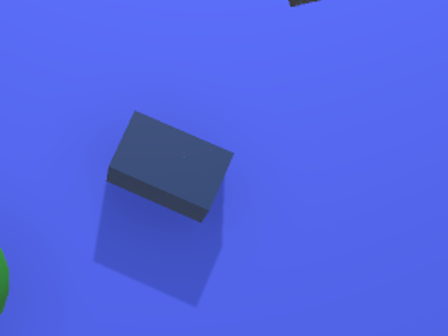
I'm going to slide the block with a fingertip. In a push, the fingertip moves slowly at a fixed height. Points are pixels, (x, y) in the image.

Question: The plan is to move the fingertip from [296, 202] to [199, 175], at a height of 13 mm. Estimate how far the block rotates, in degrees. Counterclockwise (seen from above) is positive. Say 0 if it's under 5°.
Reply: 0
